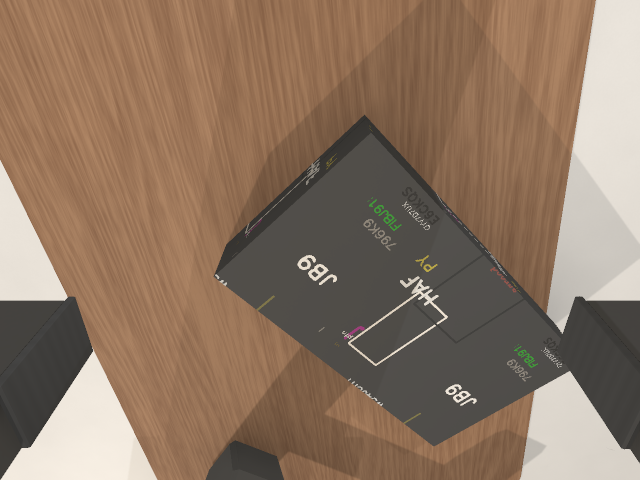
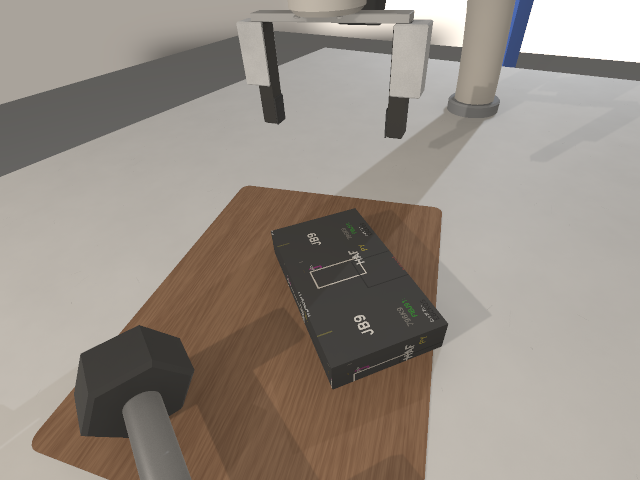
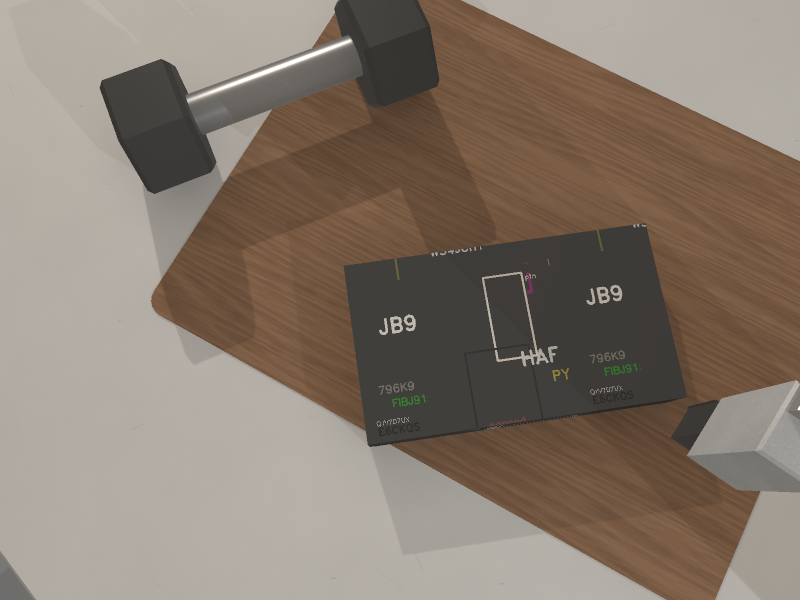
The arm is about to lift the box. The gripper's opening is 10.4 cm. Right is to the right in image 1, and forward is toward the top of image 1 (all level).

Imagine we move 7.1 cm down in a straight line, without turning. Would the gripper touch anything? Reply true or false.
false
